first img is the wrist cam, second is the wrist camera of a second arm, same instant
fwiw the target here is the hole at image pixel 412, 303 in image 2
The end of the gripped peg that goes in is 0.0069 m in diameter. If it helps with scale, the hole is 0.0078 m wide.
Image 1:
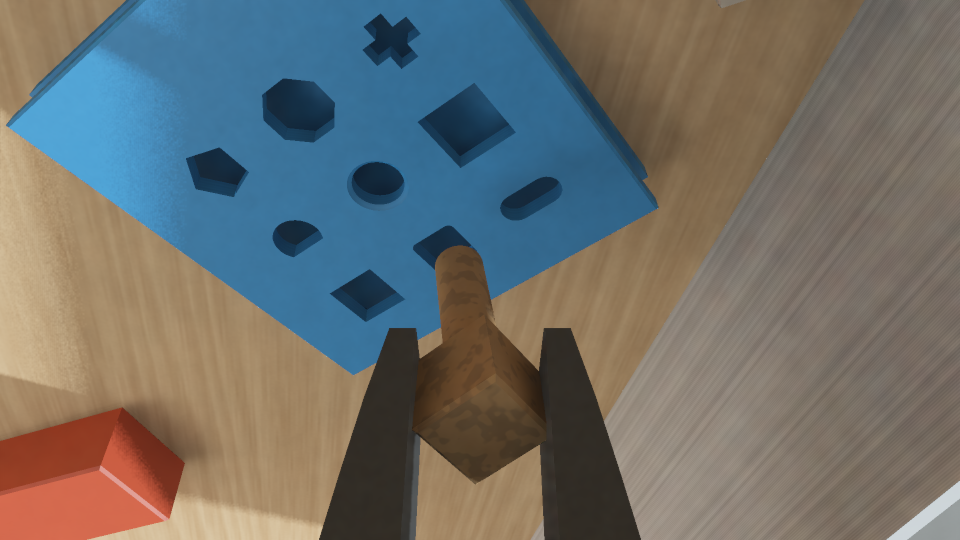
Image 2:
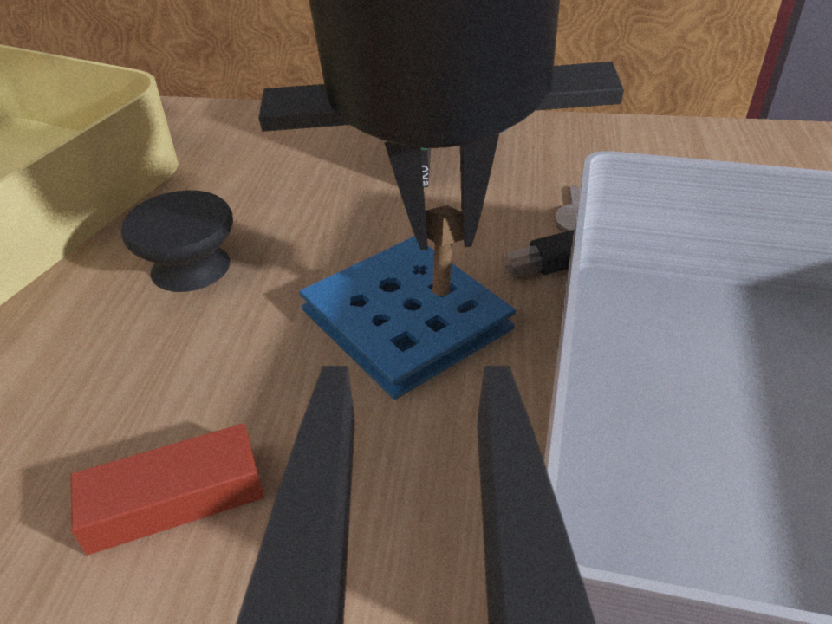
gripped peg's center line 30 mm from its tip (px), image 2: (444, 222)
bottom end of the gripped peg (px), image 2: (441, 291)
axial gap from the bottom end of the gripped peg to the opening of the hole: 11.2 mm
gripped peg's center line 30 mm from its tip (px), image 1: (481, 406)
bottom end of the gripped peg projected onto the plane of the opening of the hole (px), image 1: (457, 217)
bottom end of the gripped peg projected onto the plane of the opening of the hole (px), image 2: (441, 312)
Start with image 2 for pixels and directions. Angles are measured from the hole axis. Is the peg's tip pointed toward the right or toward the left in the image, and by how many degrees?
Toward the left, 3°
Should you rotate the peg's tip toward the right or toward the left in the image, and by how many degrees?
Toward the right, 3°
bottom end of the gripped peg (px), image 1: (459, 266)
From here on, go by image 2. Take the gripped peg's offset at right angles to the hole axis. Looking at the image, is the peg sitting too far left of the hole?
No
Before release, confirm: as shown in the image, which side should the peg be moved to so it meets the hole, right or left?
Left
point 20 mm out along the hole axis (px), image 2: (411, 266)
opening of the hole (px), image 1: (377, 186)
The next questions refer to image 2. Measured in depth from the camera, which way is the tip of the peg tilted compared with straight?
Toward the camera
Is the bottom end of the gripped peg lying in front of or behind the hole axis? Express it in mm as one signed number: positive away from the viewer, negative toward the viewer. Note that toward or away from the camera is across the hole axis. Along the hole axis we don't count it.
-5.9
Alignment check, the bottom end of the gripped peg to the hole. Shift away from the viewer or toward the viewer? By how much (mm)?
away, 5.9 mm
